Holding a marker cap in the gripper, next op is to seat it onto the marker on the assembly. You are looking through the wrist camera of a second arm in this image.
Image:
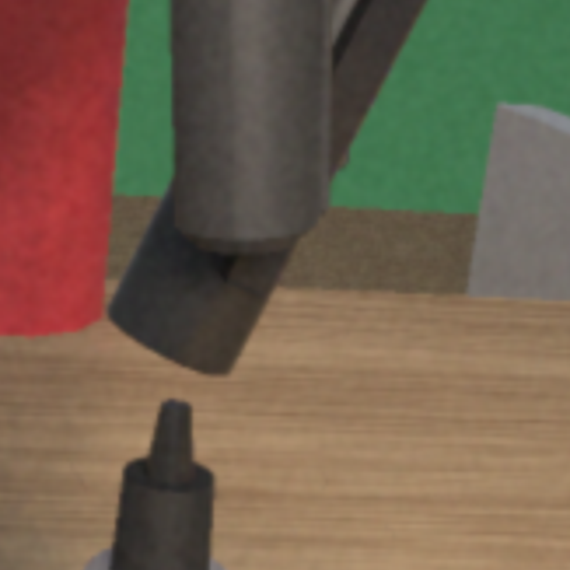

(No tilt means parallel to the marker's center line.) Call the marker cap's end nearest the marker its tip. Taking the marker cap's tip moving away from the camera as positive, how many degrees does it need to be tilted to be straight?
4°
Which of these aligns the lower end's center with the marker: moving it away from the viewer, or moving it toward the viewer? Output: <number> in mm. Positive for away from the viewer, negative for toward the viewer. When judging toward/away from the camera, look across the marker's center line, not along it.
0.5
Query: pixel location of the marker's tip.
(176, 404)
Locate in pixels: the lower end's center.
(167, 343)
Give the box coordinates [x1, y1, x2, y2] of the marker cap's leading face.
[104, 309, 229, 378]
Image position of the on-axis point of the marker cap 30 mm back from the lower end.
(327, 31)
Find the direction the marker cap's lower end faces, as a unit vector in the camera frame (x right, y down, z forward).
[-0.44, 0.87, 0.22]
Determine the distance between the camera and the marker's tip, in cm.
12.8 cm
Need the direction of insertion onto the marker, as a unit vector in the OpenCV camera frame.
[-0.08, 0.95, 0.29]
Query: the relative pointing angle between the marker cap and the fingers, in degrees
28 degrees
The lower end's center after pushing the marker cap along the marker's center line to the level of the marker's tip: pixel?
(161, 405)
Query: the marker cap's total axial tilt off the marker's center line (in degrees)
21 degrees
